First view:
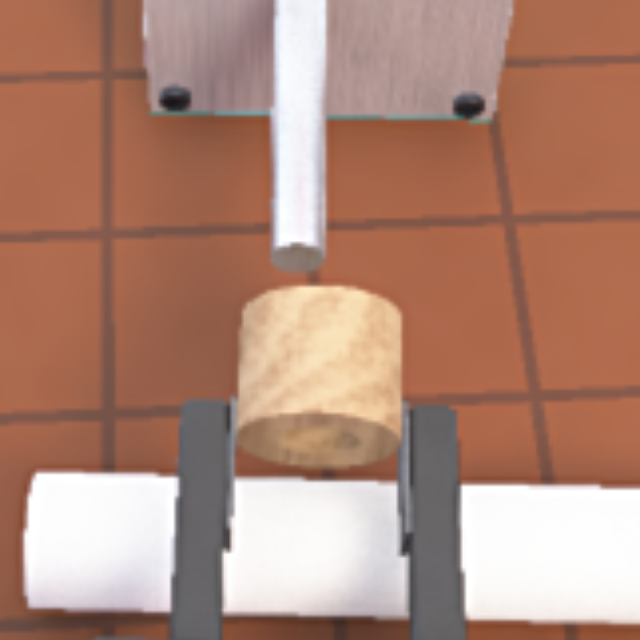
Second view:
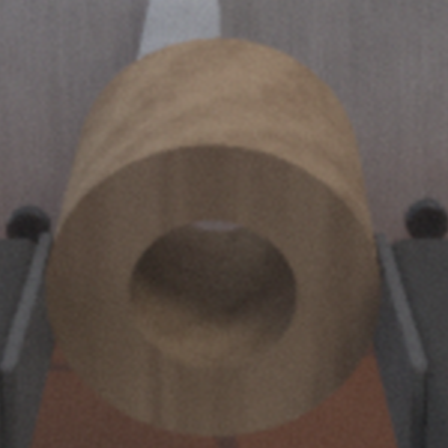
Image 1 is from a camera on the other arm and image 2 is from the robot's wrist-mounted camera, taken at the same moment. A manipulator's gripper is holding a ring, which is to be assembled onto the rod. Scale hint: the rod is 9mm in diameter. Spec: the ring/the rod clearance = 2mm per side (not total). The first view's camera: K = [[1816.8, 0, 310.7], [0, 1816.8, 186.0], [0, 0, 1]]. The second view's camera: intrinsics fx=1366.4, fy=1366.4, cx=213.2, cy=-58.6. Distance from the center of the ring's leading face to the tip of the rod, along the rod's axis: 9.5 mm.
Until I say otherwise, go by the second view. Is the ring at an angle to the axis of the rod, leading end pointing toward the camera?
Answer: yes

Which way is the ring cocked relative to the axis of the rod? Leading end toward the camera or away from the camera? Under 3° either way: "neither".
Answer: toward

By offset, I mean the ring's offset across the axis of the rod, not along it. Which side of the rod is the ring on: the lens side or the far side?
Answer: the far side

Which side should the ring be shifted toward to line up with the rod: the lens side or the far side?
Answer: the lens side
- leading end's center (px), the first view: (322, 317)
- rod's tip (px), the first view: (297, 258)
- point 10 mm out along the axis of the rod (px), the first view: (296, 310)
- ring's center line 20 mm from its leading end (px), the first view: (318, 435)
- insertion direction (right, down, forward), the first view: [0.01, -0.82, 0.57]
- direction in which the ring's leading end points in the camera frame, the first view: [0.03, -0.89, 0.46]
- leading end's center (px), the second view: (217, 167)
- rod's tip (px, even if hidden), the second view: (174, 107)
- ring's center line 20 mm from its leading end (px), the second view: (213, 289)
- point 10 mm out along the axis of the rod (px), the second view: (171, 141)
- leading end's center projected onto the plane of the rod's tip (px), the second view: (217, 134)
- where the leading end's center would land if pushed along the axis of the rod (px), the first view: (322, 267)
